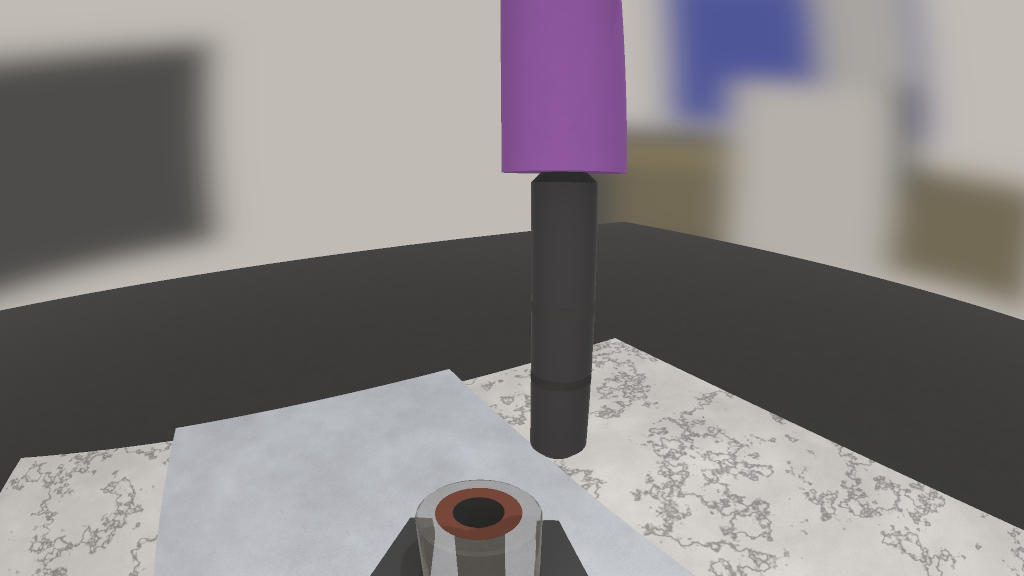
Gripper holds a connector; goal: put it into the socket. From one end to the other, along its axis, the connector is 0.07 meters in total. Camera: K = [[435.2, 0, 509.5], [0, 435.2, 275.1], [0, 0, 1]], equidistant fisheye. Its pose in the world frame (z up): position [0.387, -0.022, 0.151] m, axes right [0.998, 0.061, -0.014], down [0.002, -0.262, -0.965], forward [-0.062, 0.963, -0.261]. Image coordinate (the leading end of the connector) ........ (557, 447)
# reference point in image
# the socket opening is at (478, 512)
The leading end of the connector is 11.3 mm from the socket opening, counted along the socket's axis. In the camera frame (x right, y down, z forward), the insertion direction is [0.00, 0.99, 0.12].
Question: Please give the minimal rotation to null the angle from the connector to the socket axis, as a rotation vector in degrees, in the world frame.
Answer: [-5, 0, 0]

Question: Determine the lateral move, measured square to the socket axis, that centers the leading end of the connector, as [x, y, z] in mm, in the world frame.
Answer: [-9.6, 1.8, -0.2]

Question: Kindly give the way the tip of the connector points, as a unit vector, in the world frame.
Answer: [0.00, -0.05, -1.00]

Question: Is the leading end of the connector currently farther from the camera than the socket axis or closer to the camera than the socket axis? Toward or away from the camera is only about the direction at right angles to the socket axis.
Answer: closer

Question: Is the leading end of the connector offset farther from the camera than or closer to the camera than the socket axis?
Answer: closer

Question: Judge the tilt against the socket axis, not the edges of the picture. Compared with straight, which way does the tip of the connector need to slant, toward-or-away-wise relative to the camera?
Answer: Toward the camera

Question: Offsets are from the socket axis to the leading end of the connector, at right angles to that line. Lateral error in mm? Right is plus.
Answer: 9.5 mm

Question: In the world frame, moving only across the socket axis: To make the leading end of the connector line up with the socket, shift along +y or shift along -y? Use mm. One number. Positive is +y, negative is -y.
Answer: +1.8

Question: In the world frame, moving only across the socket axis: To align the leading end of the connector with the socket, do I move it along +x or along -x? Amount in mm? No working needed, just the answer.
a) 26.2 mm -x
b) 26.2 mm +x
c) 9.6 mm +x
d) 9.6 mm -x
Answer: d
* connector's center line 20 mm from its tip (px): (563, 275)
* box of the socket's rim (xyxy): [452, 497, 504, 528]
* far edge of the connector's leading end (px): (556, 437)
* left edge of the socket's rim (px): (452, 510)
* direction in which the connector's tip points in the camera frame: [0.01, 0.98, 0.21]
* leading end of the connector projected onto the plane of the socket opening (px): (553, 523)
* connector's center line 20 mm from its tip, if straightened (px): (563, 272)
